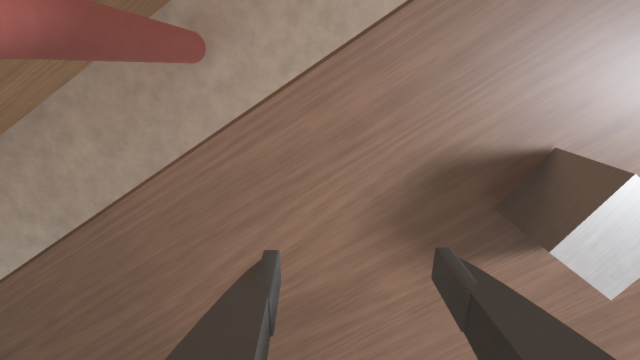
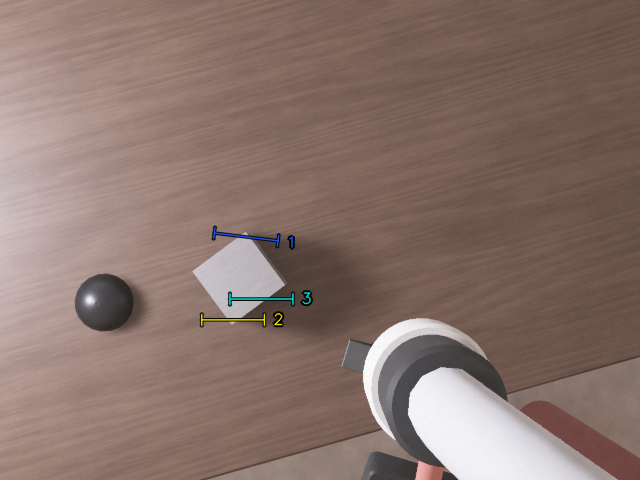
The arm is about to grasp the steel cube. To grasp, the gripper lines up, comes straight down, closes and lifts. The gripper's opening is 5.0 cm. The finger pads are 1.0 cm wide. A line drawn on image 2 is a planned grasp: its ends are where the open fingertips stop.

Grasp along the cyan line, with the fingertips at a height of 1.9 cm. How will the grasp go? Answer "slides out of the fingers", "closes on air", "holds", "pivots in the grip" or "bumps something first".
bumps something first
